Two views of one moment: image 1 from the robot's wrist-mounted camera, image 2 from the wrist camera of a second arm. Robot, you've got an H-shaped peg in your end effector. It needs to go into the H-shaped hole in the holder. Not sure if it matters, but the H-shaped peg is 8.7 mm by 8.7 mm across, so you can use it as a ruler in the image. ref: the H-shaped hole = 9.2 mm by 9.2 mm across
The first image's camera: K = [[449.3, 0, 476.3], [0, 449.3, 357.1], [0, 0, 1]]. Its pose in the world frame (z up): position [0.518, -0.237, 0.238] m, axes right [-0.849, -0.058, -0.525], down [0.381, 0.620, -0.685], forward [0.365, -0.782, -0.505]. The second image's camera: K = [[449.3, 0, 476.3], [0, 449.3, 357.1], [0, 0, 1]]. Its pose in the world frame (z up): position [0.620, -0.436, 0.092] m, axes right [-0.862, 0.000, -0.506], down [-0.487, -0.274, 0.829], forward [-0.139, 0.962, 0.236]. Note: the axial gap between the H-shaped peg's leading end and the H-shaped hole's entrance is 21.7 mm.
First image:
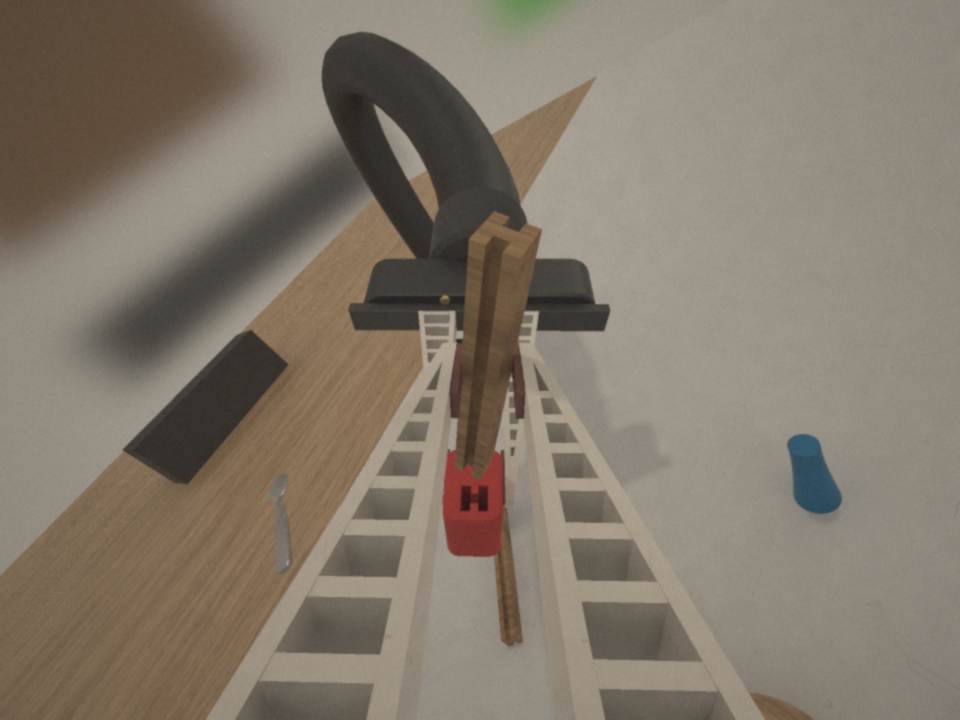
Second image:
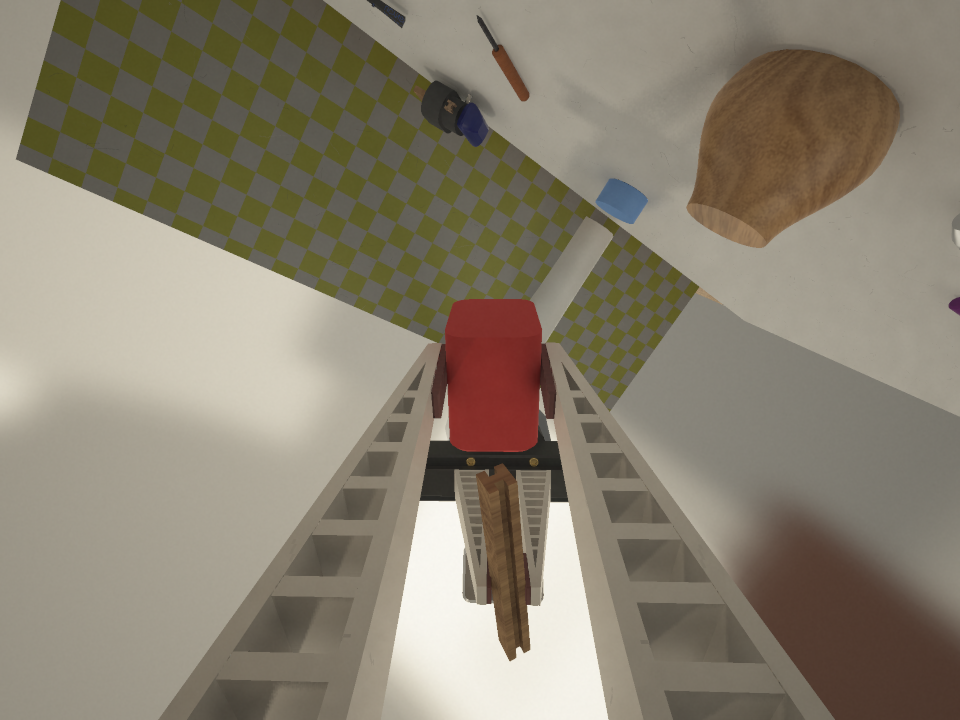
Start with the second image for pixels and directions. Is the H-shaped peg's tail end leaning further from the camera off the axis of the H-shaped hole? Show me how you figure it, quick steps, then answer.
Tip at (496, 478)
50 mm back along its center line: (508, 588)
If it were straight, that would be at (496, 605)
The difference has a component of 15.9 px further from the camera
At about 2.65 px/mm, that's 15.9 / 2.65 = 6.0 mm
Its tail end leans asin(6.0 / 50) = 7° that way, so its tip points nearer to the camera
Answer: yes
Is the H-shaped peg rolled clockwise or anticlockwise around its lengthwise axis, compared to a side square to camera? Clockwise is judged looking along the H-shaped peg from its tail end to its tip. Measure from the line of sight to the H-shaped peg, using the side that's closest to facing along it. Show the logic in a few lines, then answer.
Across its tip, its midline runs from (482, 483) to (509, 472)
Square to the camera, that would run from (480, 479) to (511, 476)
So it's rolled about 23° clockwise
Answer: clockwise
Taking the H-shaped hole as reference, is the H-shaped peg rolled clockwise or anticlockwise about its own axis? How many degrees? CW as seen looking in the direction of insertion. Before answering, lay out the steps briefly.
Across its tip, its midline runs from (482, 483) to (509, 472)
Matched to the H-shaped hole, that would run from (480, 478) to (511, 477)
So it's rolled about 27° clockwise
Answer: clockwise, 27°
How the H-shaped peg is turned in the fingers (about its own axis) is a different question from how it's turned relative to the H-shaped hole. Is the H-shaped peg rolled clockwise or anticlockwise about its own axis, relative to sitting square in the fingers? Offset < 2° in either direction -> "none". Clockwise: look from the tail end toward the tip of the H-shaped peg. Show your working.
Across its tip, its midline runs from (482, 483) to (509, 472)
Square in the fingers, that would run from (480, 478) to (511, 477)
So it's rolled about 27° clockwise
Answer: clockwise
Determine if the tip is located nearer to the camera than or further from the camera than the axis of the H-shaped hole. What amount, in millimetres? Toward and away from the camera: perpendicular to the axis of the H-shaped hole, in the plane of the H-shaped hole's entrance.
nearer, 0.3 mm
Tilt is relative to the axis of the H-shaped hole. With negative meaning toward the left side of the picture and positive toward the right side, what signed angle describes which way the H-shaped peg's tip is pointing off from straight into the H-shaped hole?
-5°
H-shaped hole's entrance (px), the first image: (474, 498)
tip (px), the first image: (473, 462)
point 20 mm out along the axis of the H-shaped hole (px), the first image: (473, 466)
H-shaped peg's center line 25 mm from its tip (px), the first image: (479, 420)
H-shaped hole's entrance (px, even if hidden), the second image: (495, 409)
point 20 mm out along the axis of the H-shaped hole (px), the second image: (495, 472)
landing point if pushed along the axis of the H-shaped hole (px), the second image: (496, 410)
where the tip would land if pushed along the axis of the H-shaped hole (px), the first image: (475, 497)
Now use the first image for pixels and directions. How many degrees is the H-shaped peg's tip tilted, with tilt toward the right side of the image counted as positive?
-4°
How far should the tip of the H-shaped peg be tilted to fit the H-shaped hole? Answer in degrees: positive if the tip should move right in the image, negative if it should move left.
+4°
